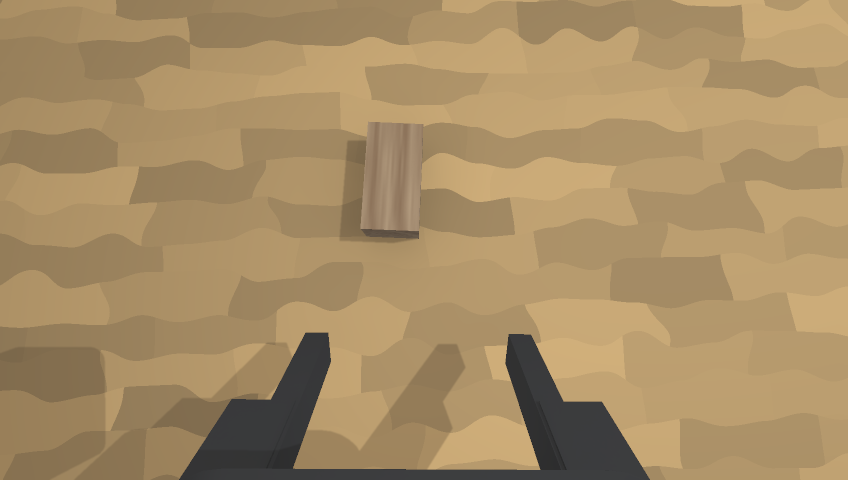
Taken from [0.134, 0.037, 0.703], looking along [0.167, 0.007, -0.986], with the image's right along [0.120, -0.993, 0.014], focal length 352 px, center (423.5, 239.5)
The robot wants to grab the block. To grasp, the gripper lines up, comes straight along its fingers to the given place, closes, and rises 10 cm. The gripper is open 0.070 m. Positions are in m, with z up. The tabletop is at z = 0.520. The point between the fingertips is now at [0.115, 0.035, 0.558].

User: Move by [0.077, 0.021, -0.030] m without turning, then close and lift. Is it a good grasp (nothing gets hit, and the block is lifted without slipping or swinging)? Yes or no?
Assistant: Yes
